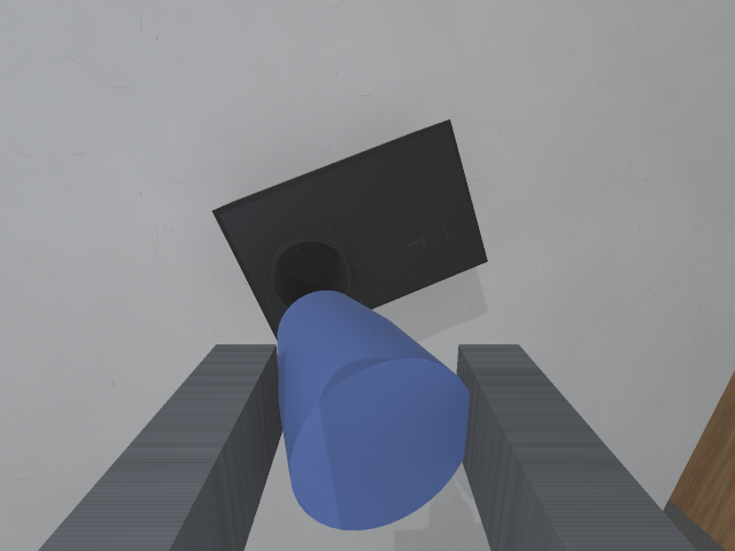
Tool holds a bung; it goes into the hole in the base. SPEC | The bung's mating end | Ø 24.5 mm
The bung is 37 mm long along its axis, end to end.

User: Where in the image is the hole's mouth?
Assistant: (311, 278)
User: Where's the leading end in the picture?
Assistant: (322, 332)
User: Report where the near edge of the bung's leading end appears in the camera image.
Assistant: (318, 291)
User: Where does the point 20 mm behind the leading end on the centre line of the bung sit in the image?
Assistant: (350, 379)
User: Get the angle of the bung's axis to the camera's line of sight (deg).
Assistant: 28
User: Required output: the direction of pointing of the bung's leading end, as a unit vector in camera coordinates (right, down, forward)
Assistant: [-0.35, -0.27, 0.90]
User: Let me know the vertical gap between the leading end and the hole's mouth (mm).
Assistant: 41.7
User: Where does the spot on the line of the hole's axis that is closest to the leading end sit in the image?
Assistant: (316, 331)
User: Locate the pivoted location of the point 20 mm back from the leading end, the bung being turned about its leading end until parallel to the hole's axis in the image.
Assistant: (329, 381)
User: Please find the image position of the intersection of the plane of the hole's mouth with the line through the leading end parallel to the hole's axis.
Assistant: (315, 279)
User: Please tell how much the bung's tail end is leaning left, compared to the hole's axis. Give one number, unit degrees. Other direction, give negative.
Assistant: -10
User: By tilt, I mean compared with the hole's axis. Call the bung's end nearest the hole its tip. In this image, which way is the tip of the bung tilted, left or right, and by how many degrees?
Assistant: Left, 10 degrees
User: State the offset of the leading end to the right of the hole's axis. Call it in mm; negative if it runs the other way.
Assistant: 1.3
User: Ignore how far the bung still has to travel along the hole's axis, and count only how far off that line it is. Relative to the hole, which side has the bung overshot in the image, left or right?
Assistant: Right
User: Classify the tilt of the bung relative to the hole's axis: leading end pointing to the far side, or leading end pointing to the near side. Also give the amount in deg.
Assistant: 1 deg to the near side
